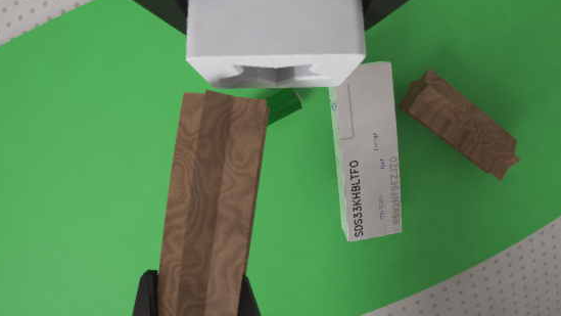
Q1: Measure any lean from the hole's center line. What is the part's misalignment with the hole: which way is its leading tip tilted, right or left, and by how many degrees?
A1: Right, 9 degrees
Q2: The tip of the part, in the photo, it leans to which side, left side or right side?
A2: right
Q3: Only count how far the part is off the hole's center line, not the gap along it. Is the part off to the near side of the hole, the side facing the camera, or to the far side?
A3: far
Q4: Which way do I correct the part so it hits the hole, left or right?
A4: right
